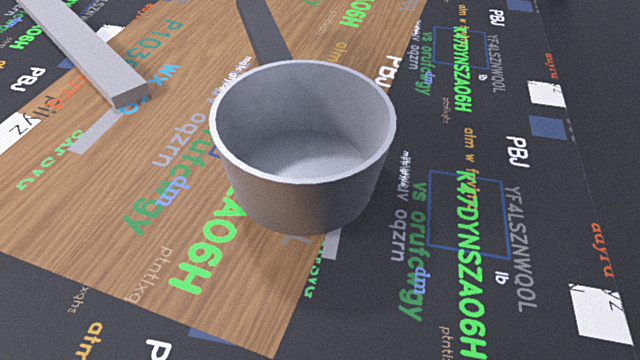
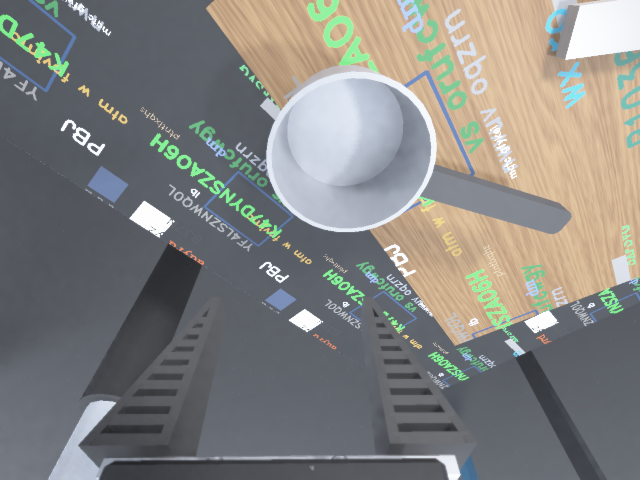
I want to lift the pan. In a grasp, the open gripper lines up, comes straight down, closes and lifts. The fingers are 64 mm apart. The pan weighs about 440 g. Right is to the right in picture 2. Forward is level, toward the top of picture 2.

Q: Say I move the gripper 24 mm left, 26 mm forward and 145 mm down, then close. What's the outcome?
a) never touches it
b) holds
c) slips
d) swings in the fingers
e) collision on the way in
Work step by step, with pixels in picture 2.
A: Open fingertips: [226, 139] and [311, 139]
Their height above the table: 26 mm
Way in: clear.
The fingers overlap it by 35 mm from their tips.
Width at the pads: 8 mm
Once gripped, the pads press on it about 5° from head-on.
Weight: about 440 g
Center of mass: [358, 147], 63 mm horizontally from the middle of where it's gripped
The pads can hold that.
Answer: b
